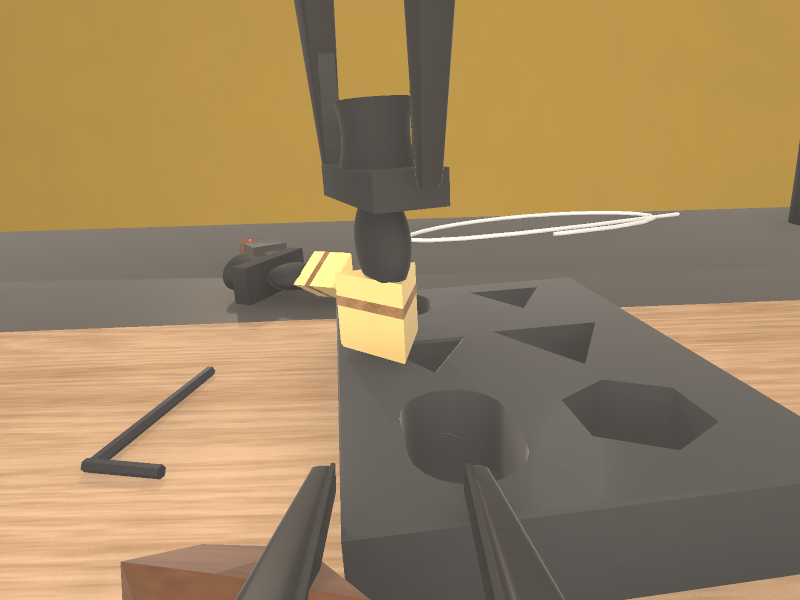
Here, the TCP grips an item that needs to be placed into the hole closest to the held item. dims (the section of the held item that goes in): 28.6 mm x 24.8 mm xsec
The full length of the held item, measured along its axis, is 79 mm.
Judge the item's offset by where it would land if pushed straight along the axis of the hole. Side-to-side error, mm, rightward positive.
-12.6 mm

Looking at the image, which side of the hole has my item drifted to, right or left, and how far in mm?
Left, 12.6 mm

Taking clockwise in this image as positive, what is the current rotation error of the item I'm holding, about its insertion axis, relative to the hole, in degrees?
-13.7°

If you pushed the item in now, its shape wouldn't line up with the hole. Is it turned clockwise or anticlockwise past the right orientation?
It's turned anticlockwise past it.
